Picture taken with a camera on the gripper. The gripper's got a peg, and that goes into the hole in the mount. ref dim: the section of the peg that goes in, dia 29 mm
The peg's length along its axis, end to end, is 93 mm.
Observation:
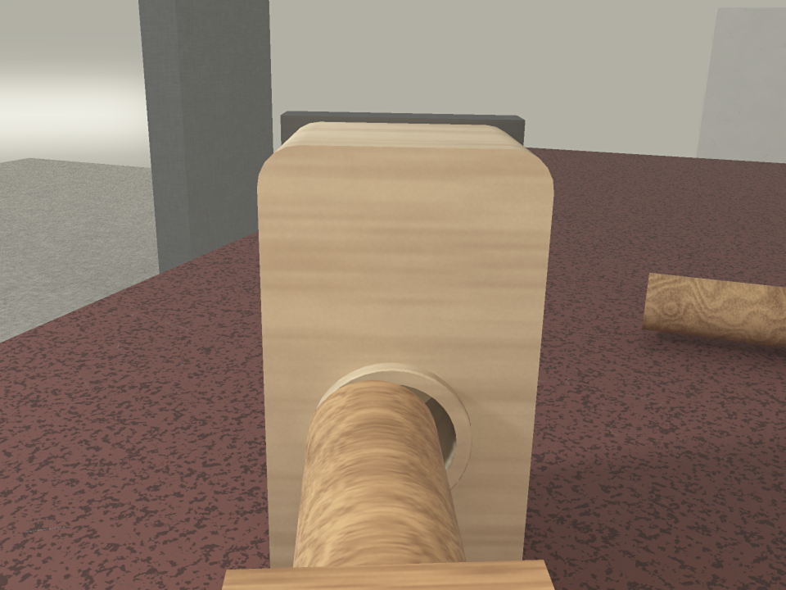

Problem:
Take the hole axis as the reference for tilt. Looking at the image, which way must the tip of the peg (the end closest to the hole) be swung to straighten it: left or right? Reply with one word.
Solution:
right
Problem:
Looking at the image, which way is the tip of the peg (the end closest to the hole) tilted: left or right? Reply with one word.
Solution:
left
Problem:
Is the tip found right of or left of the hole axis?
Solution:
left
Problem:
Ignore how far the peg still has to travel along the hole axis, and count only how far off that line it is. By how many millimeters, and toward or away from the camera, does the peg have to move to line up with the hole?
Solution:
2 mm away from the camera.
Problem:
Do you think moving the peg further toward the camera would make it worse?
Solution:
Yes
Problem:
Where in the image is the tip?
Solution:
(372, 439)
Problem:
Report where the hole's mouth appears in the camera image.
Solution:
(391, 444)
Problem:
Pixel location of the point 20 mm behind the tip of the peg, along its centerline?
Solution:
(375, 488)
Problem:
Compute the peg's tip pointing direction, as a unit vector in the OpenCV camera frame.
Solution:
[-0.05, -0.31, 0.95]
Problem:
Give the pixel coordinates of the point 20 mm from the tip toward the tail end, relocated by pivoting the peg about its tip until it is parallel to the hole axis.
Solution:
(370, 488)
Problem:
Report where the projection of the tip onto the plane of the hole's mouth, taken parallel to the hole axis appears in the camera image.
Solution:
(372, 435)
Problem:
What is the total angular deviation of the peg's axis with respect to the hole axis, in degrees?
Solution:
3
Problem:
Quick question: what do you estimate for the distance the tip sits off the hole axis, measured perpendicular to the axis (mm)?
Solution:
5
